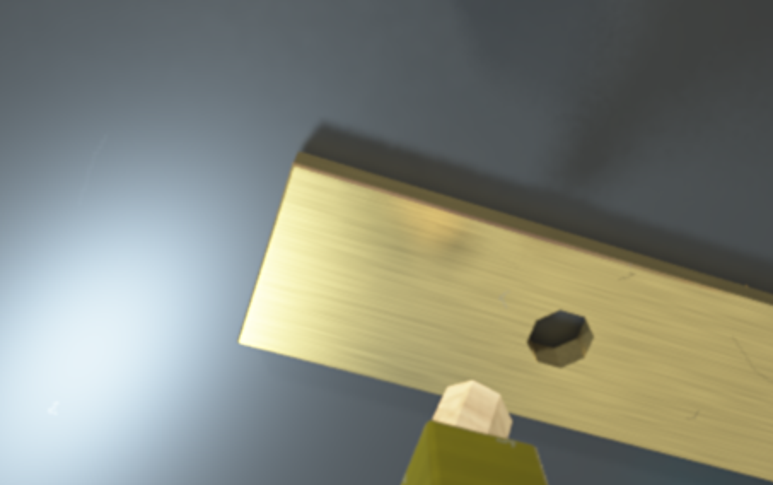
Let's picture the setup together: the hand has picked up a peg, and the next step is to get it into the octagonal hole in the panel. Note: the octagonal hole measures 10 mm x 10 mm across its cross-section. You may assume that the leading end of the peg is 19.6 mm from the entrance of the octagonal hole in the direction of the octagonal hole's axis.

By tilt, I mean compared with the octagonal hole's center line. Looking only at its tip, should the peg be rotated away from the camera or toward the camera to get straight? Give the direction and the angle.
Toward the camera, 11°
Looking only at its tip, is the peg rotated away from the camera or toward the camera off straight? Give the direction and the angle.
Away from the camera, 11°
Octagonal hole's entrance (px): (560, 339)
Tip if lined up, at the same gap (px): (595, 439)
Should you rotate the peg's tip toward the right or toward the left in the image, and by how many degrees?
Toward the left, 17°
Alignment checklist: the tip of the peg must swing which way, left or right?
left
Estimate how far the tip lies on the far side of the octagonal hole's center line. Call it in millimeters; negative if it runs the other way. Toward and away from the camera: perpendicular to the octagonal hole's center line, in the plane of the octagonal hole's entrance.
-8.1
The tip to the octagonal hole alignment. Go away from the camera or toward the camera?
Away
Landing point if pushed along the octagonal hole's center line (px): (463, 316)
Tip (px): (475, 414)
